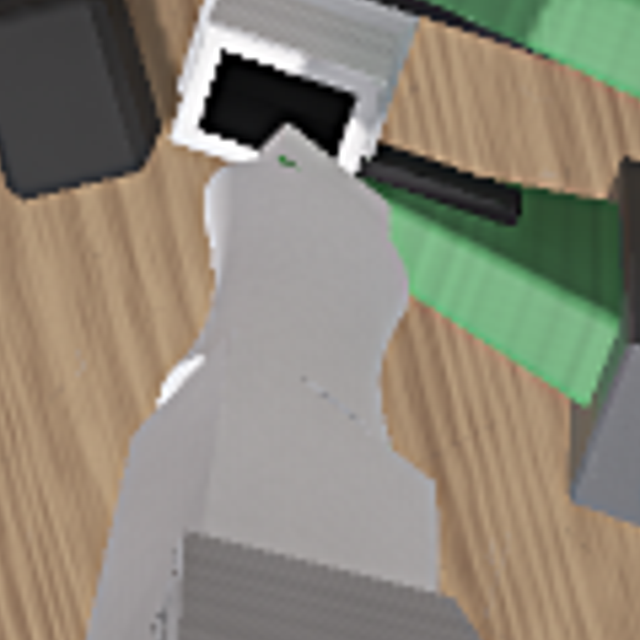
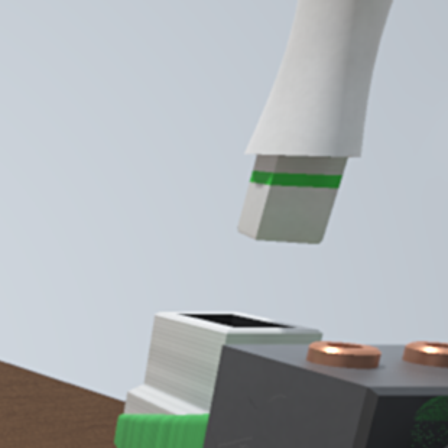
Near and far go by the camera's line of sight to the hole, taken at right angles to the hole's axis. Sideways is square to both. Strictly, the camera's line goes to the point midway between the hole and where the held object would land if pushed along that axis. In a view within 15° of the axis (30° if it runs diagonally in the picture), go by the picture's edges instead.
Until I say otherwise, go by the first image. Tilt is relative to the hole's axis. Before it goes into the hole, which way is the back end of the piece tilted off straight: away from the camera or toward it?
The back end is tilted 2° toward the camera.
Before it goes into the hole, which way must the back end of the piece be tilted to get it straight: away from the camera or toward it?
The back end must be tilted 2° away from the camera.
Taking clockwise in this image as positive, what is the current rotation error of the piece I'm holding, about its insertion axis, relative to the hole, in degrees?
+23°
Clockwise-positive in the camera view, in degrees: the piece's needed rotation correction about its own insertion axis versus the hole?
-23°
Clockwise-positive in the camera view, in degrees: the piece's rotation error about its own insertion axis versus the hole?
23°
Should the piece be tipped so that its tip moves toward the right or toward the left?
Its tip should move toward the right.
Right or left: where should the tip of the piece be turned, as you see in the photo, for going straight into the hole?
right
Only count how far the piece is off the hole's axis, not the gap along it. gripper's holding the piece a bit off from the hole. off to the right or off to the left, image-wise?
to the right
